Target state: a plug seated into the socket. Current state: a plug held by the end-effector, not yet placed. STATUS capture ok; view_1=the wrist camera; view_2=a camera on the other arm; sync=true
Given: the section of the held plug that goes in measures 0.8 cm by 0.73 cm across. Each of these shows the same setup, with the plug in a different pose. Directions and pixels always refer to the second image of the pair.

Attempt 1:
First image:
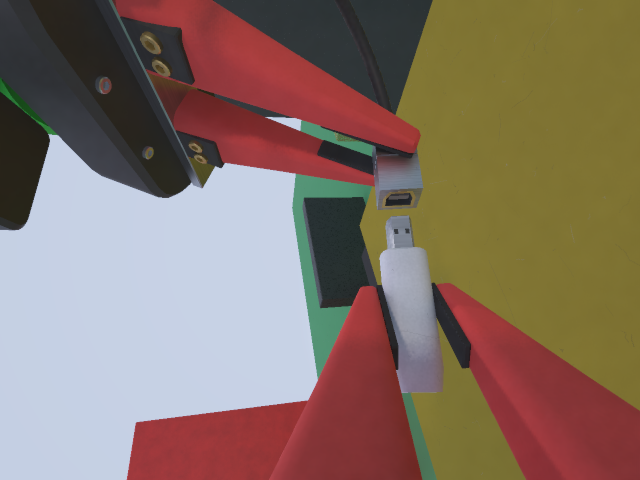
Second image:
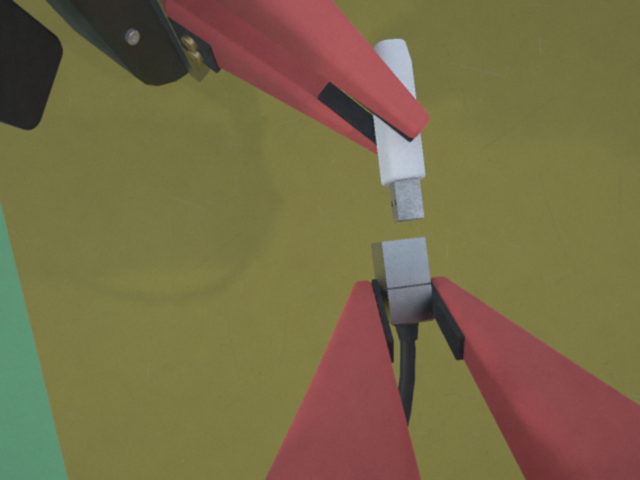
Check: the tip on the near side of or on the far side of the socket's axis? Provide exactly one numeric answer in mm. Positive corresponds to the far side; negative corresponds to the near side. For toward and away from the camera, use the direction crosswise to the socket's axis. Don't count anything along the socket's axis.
+1
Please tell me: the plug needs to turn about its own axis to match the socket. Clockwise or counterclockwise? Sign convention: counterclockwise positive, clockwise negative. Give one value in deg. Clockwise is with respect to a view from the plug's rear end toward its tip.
0
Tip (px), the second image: (407, 220)
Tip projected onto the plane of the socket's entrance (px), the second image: (409, 238)

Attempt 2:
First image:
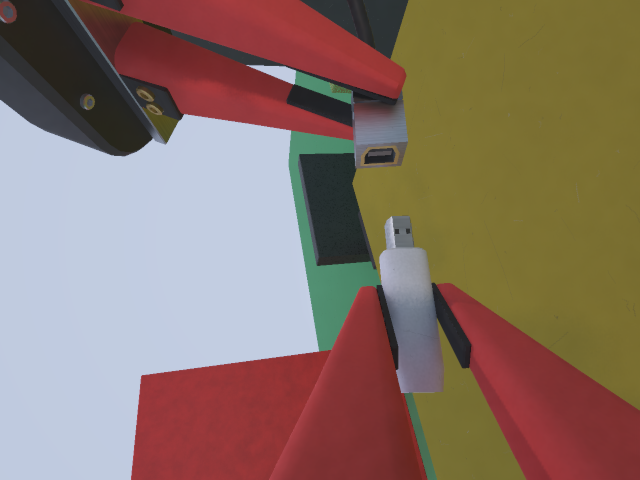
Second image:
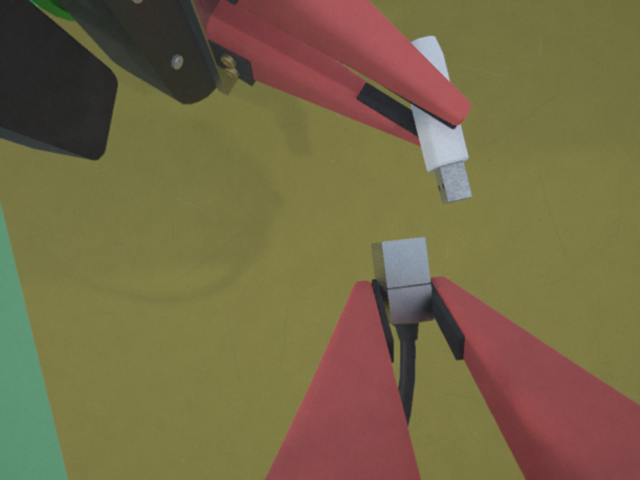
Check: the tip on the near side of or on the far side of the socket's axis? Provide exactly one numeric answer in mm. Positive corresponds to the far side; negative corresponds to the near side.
+16
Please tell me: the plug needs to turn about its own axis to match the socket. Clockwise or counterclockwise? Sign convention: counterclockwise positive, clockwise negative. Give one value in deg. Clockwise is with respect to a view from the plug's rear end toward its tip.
+5
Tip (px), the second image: (456, 201)
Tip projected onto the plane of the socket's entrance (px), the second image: (460, 233)
